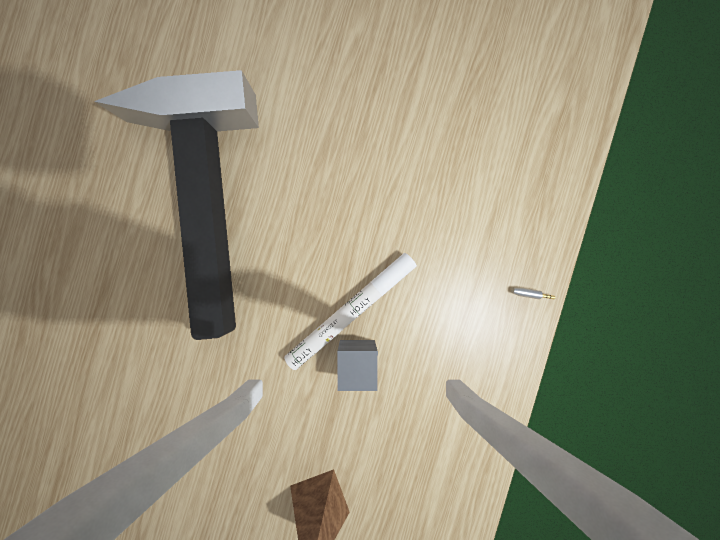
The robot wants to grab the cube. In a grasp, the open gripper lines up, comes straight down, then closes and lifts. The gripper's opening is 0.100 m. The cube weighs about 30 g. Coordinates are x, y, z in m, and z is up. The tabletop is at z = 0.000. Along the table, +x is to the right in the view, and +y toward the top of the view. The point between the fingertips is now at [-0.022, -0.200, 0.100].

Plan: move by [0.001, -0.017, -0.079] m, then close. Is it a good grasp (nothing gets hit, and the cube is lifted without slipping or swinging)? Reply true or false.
true
